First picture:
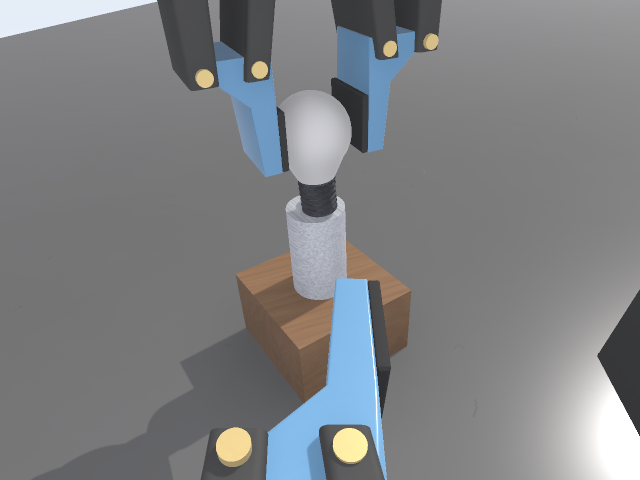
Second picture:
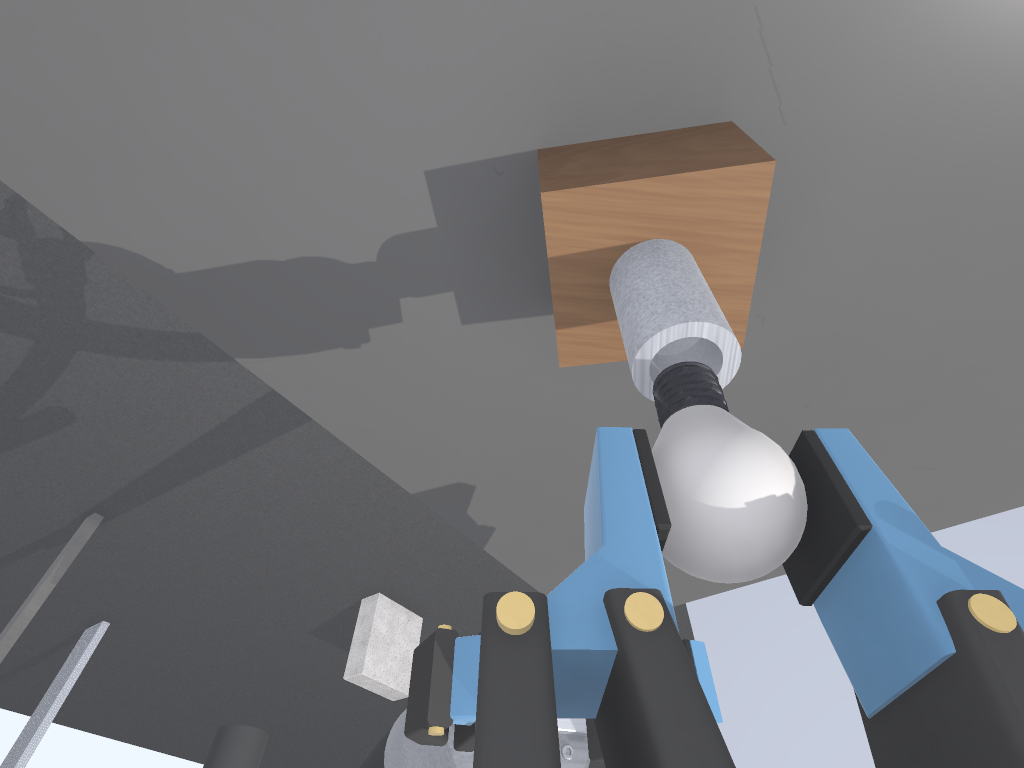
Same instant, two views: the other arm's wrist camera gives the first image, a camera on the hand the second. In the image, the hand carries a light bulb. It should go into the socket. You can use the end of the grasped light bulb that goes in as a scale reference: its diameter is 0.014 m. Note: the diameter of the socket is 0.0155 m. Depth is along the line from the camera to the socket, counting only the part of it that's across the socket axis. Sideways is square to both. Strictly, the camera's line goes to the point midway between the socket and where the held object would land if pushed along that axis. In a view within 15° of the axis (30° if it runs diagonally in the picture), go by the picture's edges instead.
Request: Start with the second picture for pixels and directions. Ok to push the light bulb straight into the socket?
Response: No. Tilt the light bulb's tail end 3° right, pivoting on its leading end. Shift the light bulb 2 mm right and 4 mm toward the camera. Then guide it straight in.
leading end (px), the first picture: (319, 207)
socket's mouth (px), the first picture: (315, 206)
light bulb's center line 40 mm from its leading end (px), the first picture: (308, 105)
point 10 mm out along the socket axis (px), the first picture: (313, 183)
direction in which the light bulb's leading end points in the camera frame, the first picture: [0.09, 0.80, 0.59]
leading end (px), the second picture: (684, 384)
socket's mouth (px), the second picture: (685, 366)
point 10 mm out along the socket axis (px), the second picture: (697, 397)
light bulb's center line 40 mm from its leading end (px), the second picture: (730, 546)
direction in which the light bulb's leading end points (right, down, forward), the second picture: [0.06, -0.65, 0.76]
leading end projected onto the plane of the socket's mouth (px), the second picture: (682, 380)
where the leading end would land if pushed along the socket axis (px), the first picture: (319, 211)
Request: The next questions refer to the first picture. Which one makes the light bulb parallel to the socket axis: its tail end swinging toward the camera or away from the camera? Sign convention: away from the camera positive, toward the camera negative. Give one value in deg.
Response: 1
